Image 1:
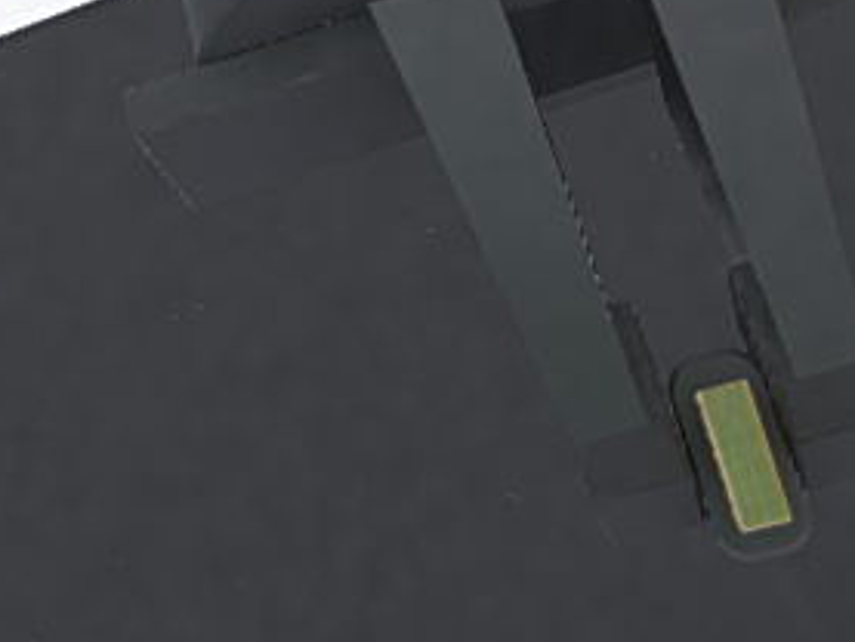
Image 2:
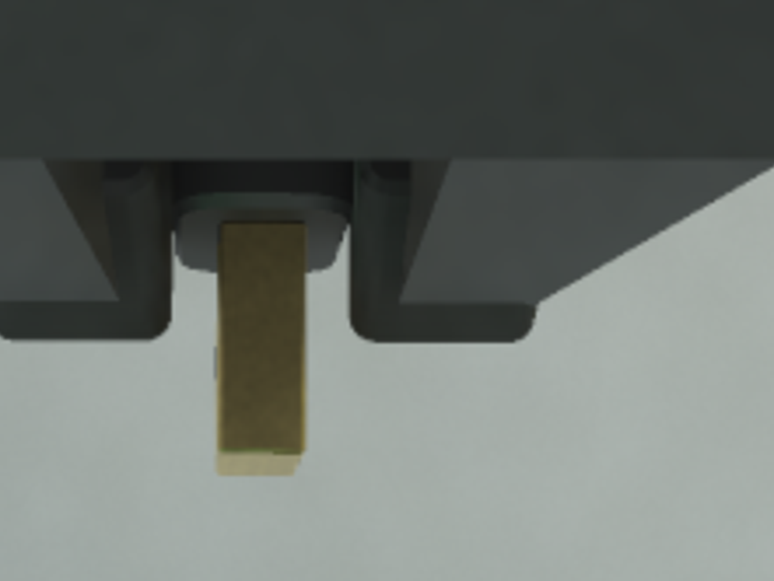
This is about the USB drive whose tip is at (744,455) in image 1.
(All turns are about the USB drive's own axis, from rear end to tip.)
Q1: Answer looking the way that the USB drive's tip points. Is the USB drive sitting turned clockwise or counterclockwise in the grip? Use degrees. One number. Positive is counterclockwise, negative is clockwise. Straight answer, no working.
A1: +2
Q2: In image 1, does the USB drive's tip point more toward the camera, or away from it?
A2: Toward
